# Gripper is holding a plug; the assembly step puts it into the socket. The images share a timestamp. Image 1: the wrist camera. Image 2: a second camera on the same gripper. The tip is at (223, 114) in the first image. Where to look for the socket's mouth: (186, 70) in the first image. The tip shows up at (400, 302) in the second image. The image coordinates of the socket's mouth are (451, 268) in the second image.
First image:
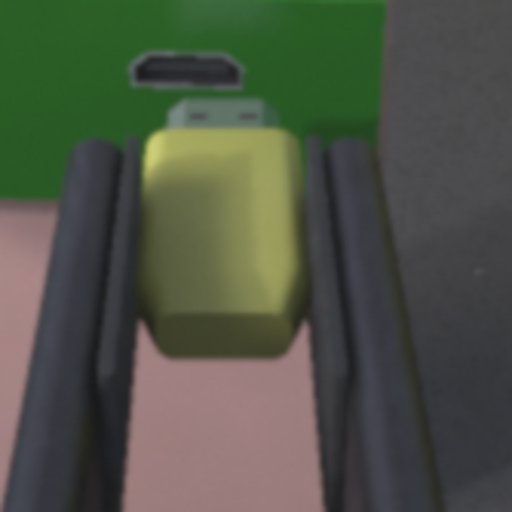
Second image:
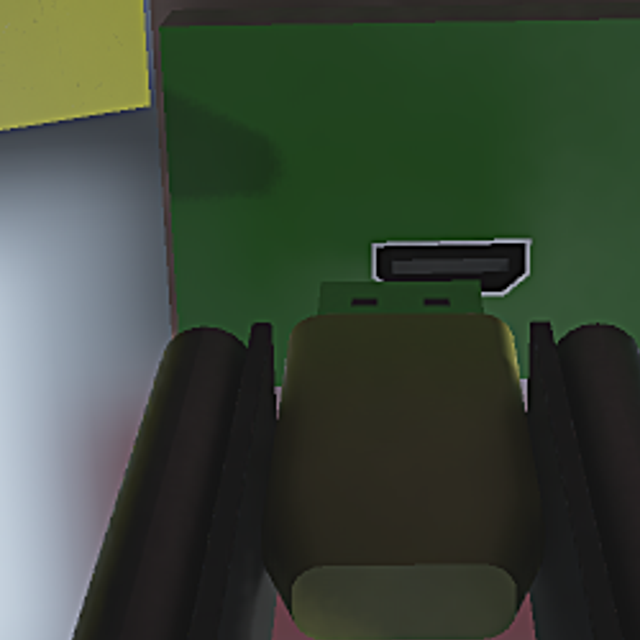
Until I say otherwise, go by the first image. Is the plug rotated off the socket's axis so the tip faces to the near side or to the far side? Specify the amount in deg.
7° to the far side
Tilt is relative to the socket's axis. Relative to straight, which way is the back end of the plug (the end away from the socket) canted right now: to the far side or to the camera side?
Camera side
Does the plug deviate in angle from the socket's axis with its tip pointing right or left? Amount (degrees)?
2° left
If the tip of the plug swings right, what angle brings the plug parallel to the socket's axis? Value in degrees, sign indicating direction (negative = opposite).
2
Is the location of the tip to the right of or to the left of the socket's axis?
Right
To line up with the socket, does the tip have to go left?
Yes
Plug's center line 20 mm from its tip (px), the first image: (223, 210)
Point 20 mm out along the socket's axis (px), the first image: (175, 171)
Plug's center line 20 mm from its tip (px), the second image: (401, 423)
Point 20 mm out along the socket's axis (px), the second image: (472, 349)
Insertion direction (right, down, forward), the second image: [-0.06, -0.30, 0.95]
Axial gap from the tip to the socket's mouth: 8.9 mm
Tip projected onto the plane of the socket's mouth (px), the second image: (395, 270)
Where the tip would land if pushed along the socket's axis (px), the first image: (226, 71)
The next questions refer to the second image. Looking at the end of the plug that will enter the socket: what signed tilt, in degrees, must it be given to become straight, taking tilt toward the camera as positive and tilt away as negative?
-6°
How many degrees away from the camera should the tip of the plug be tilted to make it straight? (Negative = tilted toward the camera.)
6°
